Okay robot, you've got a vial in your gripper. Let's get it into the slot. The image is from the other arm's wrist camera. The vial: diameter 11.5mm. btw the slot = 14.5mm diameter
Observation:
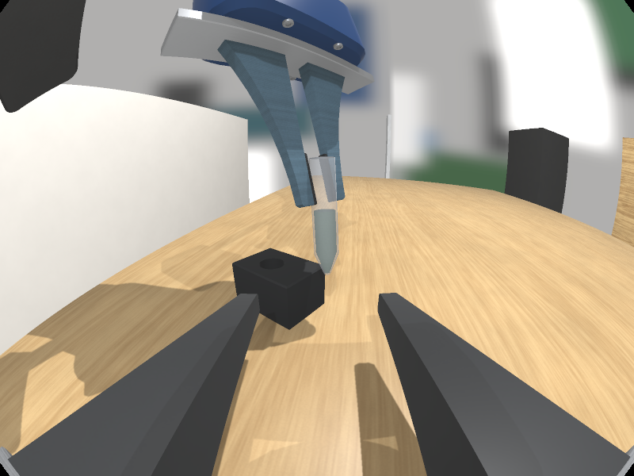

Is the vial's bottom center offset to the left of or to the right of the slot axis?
Right
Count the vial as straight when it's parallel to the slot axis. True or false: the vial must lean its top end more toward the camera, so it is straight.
True
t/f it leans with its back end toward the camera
false
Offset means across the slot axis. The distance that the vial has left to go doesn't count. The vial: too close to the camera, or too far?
Too close
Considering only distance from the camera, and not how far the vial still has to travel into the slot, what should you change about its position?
Move it farther from the camera
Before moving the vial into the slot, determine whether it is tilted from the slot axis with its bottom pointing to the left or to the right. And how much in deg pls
3.1 deg right
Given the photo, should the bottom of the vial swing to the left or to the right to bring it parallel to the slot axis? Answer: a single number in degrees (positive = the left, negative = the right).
3.1
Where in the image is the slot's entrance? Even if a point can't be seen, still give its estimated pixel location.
[271, 263]
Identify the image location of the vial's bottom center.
[327, 273]
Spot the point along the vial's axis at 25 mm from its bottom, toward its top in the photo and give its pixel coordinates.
[325, 222]
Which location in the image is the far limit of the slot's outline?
[272, 258]
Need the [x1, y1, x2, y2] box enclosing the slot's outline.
[259, 258, 284, 269]
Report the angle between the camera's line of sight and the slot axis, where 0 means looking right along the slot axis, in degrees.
65.4
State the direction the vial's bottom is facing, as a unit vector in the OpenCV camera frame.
[0.05, 0.97, 0.25]
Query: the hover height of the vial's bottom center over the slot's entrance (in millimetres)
3.1
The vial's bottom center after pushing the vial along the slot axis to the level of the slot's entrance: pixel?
[327, 279]
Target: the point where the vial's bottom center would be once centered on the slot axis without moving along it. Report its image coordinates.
[271, 258]
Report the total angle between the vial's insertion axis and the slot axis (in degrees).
5.5
